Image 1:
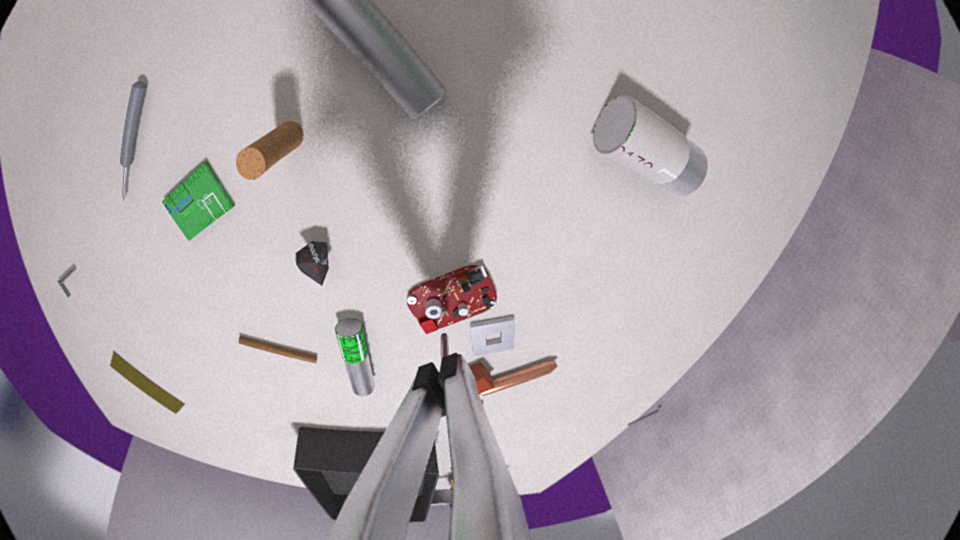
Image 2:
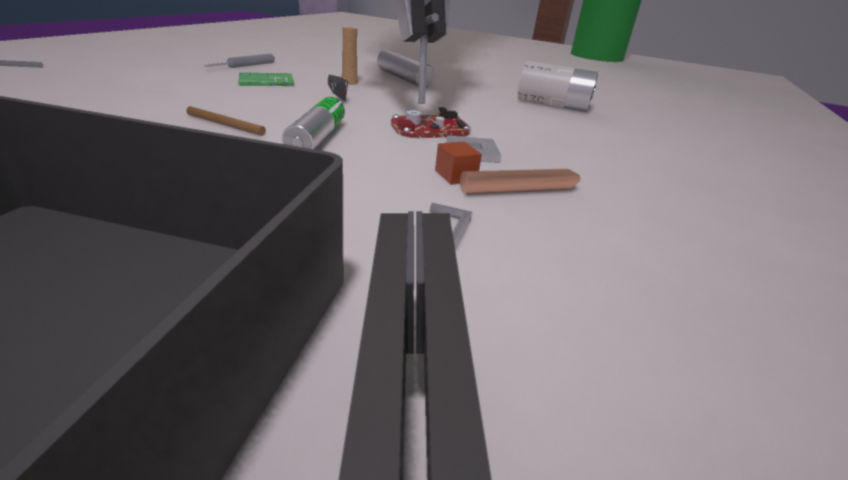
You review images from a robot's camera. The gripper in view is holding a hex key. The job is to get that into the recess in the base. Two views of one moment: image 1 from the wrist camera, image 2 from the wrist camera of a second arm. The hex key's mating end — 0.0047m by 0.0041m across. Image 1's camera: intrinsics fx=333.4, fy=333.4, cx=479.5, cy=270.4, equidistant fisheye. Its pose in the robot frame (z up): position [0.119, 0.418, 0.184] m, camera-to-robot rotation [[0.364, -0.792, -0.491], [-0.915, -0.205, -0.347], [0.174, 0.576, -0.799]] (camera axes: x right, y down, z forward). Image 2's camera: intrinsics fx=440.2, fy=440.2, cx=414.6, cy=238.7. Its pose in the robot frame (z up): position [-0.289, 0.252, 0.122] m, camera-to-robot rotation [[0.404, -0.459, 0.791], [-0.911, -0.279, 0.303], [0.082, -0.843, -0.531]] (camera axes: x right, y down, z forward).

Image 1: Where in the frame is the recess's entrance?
x=433, y=312
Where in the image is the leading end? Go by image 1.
x=444, y=335
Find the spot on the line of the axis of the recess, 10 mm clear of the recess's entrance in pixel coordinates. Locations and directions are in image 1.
x=435, y=323
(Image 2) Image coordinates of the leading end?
x=421, y=104
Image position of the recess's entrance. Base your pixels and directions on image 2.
x=414, y=112
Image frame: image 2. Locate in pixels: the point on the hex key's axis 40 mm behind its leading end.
x=423, y=37
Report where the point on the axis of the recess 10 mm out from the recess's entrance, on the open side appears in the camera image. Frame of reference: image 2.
x=415, y=97
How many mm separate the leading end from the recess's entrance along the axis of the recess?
9.4 mm
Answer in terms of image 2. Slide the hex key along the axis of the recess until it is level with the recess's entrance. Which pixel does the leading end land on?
x=420, y=118
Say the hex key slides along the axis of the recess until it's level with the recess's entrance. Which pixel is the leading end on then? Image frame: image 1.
x=442, y=324
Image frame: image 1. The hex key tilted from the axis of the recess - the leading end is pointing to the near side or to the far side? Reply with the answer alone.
far side
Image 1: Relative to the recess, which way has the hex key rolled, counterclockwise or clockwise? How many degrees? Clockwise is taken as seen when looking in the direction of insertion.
Unclear from this view: probably between 18° clockwise and 22° counterclockwise. I'd look again from closer, or from another side.
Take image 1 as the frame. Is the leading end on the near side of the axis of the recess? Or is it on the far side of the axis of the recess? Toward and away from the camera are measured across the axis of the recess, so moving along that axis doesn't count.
far side
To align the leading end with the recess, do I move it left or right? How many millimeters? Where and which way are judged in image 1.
left, 4.6 mm
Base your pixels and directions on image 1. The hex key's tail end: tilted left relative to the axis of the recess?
yes
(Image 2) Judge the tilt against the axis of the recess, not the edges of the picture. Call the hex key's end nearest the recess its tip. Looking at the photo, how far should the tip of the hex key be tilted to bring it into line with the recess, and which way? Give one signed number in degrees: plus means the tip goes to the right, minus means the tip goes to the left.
-3°
